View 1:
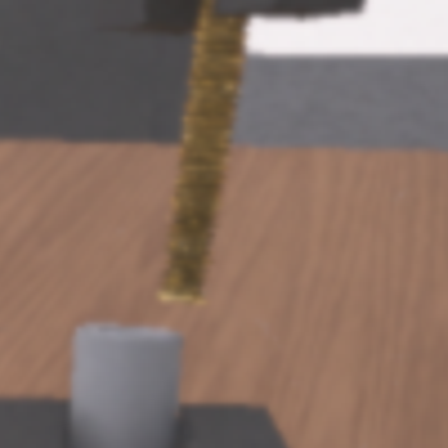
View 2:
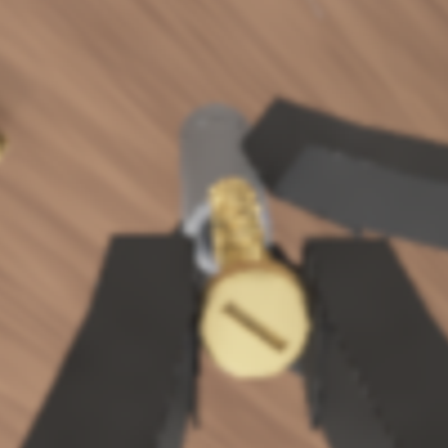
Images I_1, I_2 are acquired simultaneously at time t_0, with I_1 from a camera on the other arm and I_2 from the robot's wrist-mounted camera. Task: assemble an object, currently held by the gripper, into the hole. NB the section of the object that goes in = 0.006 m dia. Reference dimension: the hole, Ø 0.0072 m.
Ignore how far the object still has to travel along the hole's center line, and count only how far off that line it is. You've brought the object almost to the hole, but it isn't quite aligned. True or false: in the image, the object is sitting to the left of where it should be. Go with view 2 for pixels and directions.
False

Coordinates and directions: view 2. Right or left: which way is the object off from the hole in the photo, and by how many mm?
Right, 1 mm

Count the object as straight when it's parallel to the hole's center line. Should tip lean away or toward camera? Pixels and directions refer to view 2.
toward

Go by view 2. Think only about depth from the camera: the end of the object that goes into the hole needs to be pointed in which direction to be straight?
Toward the camera

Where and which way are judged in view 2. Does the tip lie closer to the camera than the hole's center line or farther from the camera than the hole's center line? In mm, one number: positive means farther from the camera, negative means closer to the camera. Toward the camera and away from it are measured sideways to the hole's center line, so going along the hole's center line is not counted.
-7

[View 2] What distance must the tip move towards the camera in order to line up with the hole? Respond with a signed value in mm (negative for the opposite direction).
-7
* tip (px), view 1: (181, 302)
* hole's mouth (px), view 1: (129, 330)
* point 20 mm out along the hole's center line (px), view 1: (142, 142)
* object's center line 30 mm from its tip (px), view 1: (224, 27)
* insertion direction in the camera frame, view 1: [-0.05, 0.99, 0.13]
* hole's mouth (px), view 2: (227, 236)
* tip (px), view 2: (232, 198)
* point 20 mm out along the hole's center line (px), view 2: (236, 307)
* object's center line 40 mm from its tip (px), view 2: (252, 314)
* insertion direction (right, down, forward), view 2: [0.03, -0.42, 0.91]
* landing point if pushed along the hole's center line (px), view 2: (230, 189)
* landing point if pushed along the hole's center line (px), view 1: (179, 330)

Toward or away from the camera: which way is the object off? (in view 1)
Away from the camera

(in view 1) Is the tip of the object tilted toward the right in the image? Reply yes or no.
no

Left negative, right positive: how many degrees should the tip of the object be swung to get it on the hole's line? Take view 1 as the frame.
4.7°
